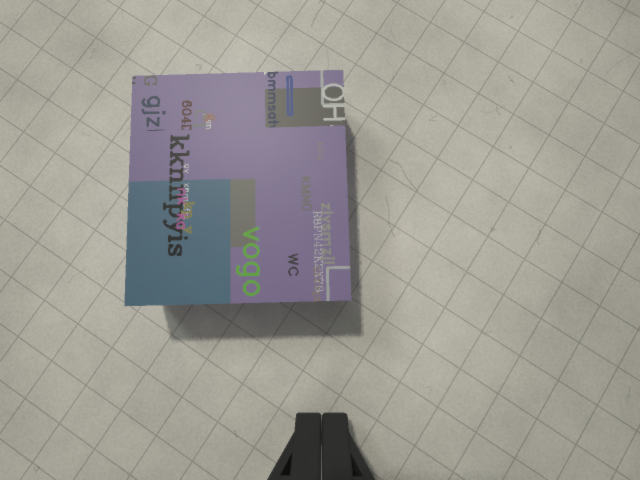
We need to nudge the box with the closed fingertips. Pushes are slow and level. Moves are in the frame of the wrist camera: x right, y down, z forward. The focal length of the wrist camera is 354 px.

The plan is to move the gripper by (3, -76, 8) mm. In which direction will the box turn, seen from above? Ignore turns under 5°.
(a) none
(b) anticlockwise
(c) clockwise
b
